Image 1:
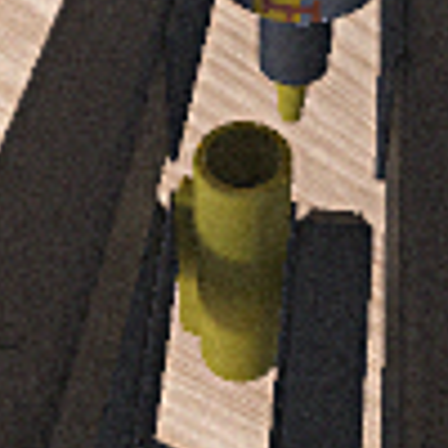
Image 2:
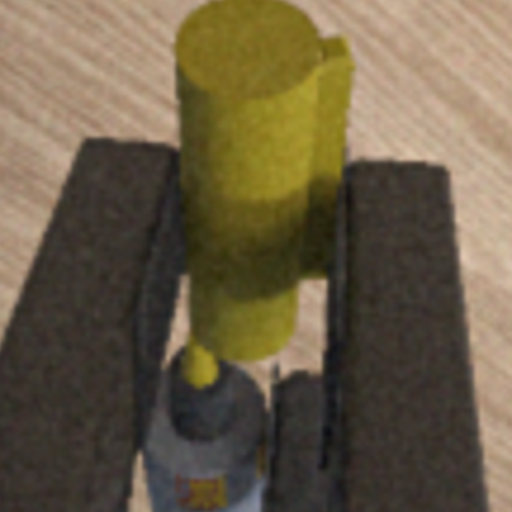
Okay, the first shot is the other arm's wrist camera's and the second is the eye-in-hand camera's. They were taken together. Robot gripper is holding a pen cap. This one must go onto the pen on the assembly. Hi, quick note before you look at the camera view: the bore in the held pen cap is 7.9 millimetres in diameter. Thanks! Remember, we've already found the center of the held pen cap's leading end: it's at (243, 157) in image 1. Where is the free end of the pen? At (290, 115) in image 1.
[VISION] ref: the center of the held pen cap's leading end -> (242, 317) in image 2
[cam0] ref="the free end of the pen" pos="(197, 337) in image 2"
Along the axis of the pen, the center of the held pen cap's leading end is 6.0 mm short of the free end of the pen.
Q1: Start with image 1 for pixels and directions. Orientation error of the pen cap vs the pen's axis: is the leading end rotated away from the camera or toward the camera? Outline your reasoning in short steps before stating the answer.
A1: Leading end at (243, 157)
30 mm back along its center line: (241, 316)
If it were straight, that would be at (240, 327)
The difference has a component of 10.4 px away from the camera
At about 7.24 px/mm, that's 10.4 / 7.24 = 1.4 mm
Its rear end leans asin(1.4 / 30) = 3° that way, so its leading end points toward the camera
Answer: Toward
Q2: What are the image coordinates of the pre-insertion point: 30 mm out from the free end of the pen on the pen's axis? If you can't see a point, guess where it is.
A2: (280, 295)
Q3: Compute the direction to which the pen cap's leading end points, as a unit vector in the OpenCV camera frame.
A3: [0.03, -0.74, -0.67]
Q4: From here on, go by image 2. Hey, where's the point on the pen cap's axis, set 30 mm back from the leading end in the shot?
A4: (246, 105)
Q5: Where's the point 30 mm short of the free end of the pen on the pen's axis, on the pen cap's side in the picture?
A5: (187, 157)
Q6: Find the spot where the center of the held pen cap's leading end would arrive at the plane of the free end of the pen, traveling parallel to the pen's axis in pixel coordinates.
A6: (242, 347)
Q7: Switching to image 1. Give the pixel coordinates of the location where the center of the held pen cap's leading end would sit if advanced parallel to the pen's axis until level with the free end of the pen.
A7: (244, 115)
